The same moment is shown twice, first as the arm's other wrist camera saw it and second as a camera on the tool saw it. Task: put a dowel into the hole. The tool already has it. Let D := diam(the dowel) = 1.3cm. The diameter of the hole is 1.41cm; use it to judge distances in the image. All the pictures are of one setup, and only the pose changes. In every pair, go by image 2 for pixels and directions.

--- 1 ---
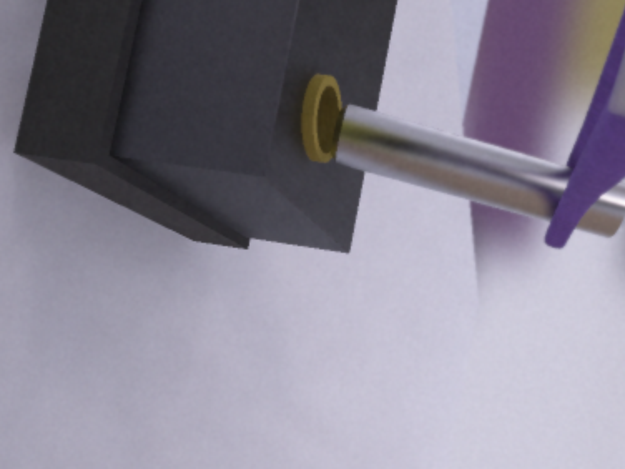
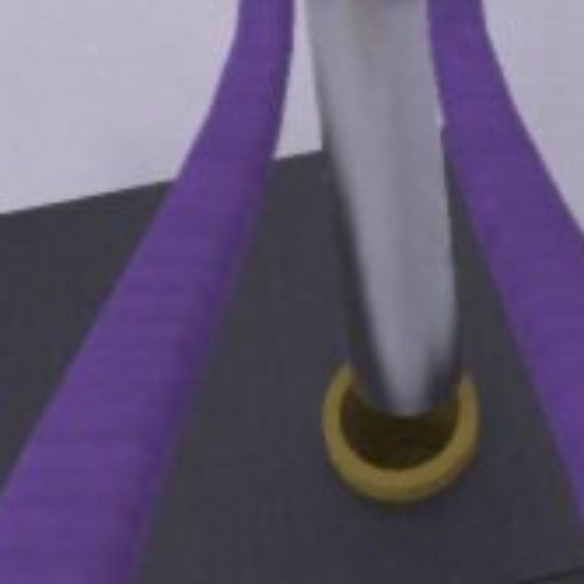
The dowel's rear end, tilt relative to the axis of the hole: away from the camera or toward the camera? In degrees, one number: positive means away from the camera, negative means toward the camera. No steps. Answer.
15
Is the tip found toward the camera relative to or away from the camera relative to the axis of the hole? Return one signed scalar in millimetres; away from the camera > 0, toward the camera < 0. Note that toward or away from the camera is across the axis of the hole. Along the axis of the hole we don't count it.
2.2
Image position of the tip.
x=408, y=382

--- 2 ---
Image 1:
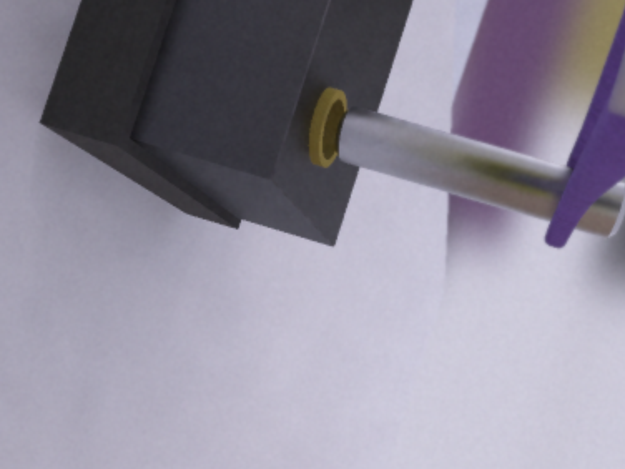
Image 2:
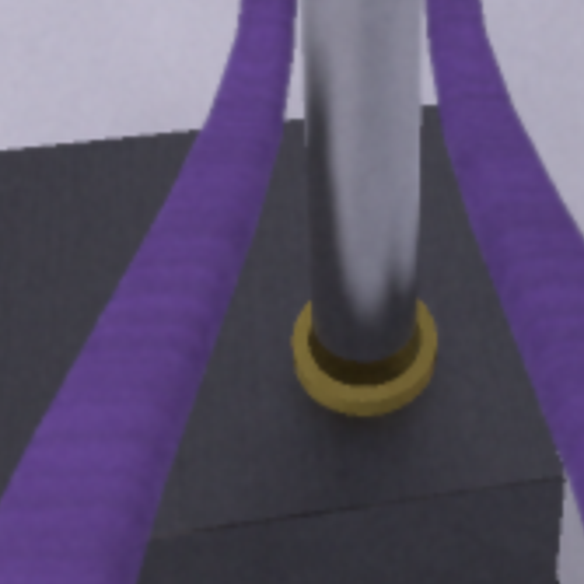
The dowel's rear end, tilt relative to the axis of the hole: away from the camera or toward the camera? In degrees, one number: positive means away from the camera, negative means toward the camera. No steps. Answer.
0
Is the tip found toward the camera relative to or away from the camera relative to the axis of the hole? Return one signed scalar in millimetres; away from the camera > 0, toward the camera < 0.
0.0
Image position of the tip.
x=364, y=324
